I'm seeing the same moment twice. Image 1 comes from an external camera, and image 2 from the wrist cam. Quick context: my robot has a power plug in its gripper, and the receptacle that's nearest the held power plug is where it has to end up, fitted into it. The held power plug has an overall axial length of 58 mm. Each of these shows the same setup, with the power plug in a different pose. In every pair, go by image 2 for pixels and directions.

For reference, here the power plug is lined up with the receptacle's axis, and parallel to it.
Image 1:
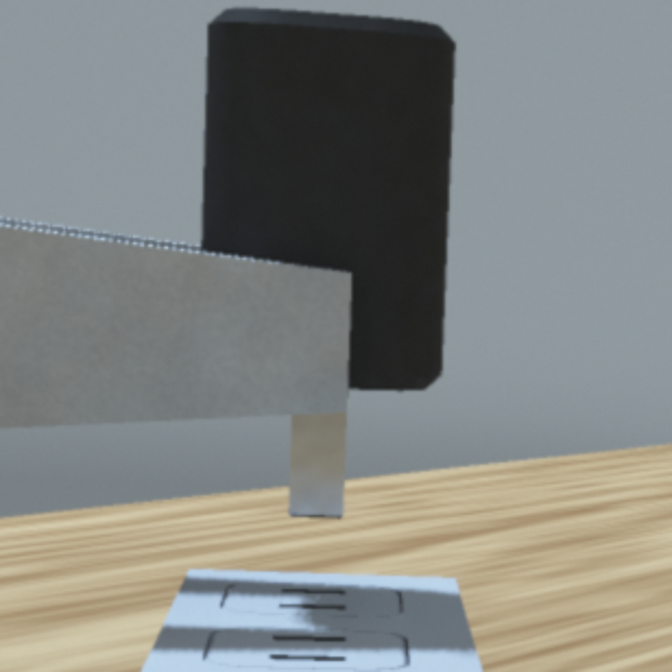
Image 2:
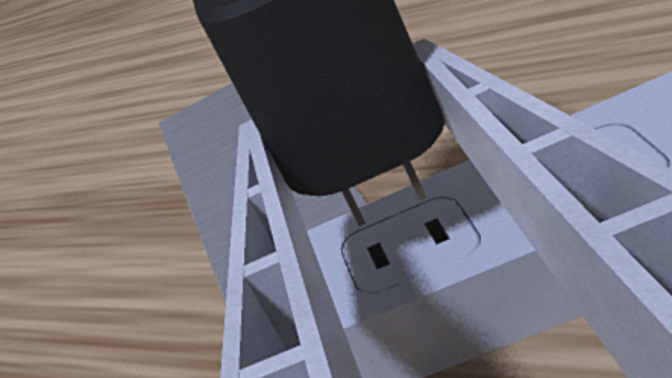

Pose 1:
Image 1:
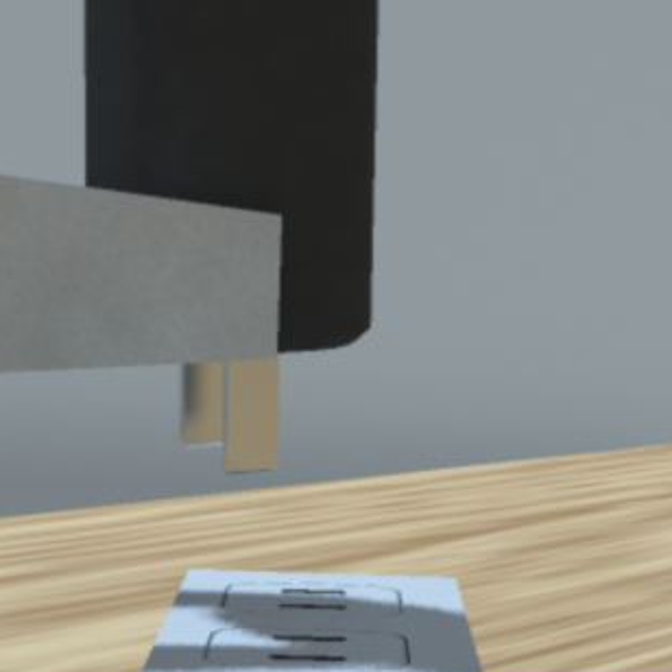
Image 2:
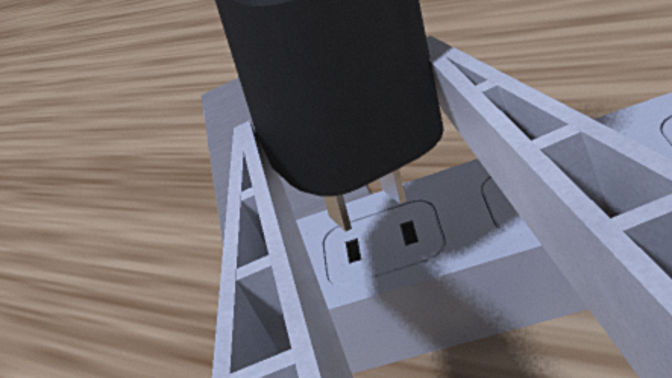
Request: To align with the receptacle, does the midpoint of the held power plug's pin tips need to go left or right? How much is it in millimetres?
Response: Left, 0.5 mm
